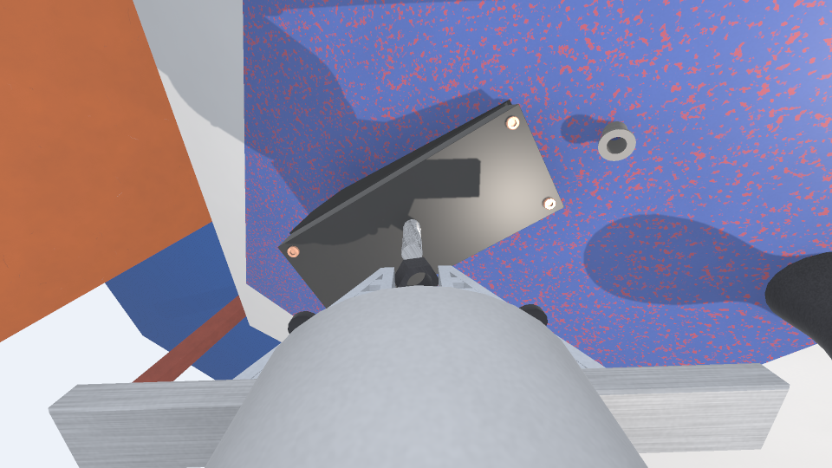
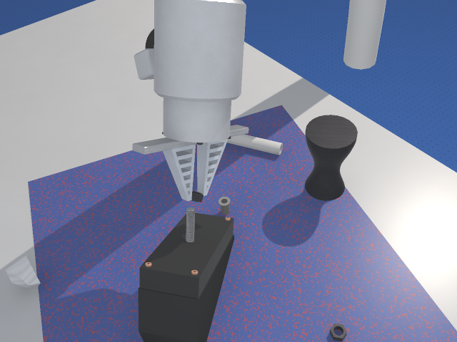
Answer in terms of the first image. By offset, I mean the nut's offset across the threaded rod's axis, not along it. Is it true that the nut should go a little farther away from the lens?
No
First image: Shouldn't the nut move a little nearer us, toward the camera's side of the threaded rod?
Yes
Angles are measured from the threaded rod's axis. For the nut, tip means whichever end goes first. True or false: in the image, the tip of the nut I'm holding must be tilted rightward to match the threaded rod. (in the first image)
True
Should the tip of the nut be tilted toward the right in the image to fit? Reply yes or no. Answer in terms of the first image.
yes
